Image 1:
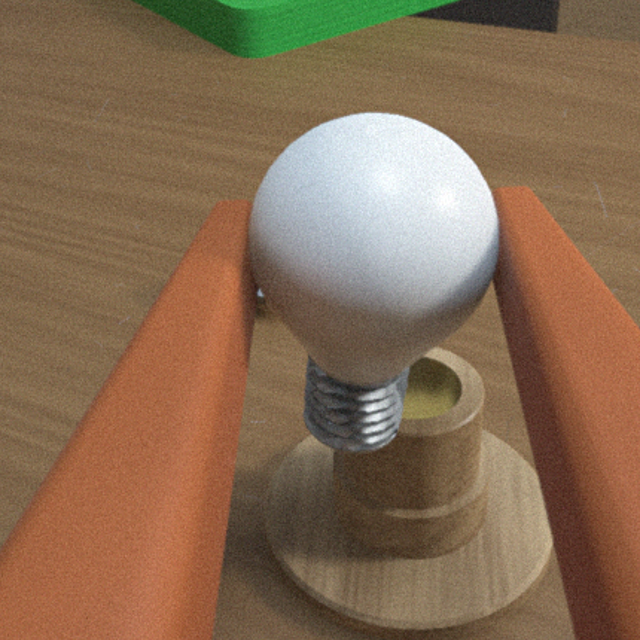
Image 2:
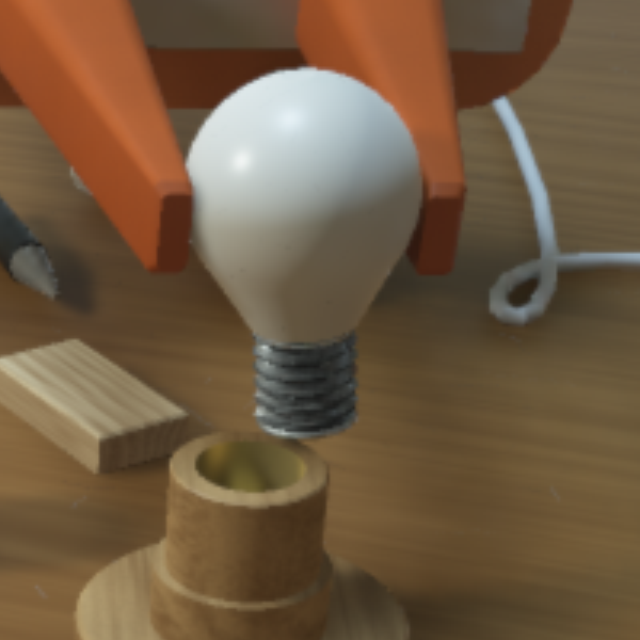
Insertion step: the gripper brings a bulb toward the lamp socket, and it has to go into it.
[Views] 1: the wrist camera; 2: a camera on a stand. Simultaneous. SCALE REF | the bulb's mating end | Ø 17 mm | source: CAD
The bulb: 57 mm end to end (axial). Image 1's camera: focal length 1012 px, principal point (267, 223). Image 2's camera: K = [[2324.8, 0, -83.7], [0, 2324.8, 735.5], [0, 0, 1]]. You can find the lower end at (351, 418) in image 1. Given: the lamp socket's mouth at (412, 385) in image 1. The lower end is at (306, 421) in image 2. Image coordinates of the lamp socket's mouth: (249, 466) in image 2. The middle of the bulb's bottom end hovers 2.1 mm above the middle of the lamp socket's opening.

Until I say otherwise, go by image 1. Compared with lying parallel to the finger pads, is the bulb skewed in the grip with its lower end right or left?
Left
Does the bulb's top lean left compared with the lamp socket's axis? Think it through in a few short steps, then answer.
Lower end at (351, 418)
50 mm back along its center line: (379, 174)
If it were straight, that would be at (346, 160)
The difference has a component of 33.3 px right
At about 6.94 px/mm, that's 33.3 / 6.94 = 4.8 mm
Its top leans asin(4.8 / 50) = 6° that way, so its lower end points left
So: No
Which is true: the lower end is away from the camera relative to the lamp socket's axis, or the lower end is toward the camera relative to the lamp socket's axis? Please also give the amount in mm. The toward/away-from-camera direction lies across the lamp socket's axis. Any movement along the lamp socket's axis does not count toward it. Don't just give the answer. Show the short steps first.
Image 1: lower end at (351, 418), lamp socket at (412, 385)
Image 2: lower end at (306, 421), lamp socket at (249, 466)
Let g be the gap along the axis, d the offset away from image 1's camera, and s the offset to the right in image 1
s ≈ -10.7 mm
In image 1 it looks -6.0 mm out along the axis: 0.76 g + 0.64 d + 0.02 s = -6.0
In image 2 it looks 7.9 mm out along the axis: 0.89 g - 0.46 d - 0.08 s = 7.9
Solving: g = 2.0 mm, d = -11.4 mm
So: Toward, 11.4 mm
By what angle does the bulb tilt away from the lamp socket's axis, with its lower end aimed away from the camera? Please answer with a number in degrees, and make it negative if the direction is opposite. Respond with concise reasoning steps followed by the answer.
If it were straight, the bulb would be seen about 48° from end-on
It's seen about 44° from end-on
Its top leans 48 - 44 = 4° toward the camera, so its lower end points away from the camera
So: 4
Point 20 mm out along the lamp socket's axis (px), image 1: (414, 295)
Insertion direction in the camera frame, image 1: [0.06, 0.86, 0.51]
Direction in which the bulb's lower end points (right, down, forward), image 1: [-0.03, 0.81, 0.58]
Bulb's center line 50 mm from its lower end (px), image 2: (299, 120)
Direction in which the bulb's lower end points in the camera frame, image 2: [0.11, 0.86, 0.50]
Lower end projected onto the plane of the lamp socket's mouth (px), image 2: (305, 432)
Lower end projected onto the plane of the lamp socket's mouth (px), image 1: (351, 427)
